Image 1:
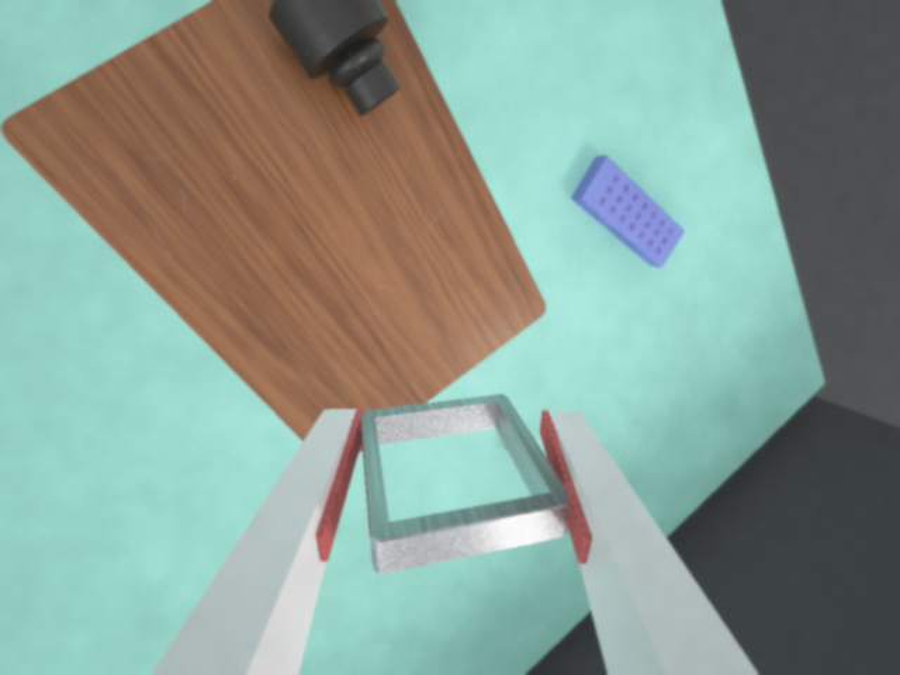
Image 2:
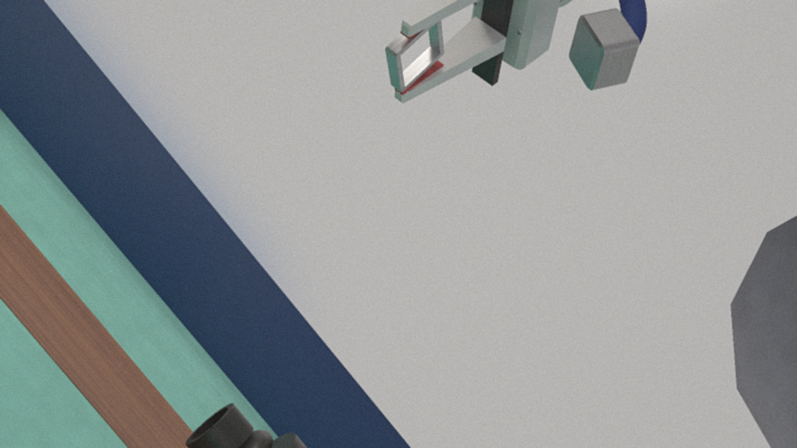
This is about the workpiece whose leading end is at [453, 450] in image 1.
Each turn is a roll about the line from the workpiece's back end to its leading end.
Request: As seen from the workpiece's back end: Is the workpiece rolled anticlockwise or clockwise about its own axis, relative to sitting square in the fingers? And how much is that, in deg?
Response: 13° clockwise
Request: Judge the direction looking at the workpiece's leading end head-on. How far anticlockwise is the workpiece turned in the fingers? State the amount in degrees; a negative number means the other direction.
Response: 13
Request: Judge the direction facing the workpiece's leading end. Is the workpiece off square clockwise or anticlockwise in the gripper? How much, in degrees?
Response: 13° anticlockwise
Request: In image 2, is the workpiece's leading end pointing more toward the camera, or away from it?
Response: Toward
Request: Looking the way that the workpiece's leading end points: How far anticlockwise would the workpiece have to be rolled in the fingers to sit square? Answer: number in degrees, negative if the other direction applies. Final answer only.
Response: 13
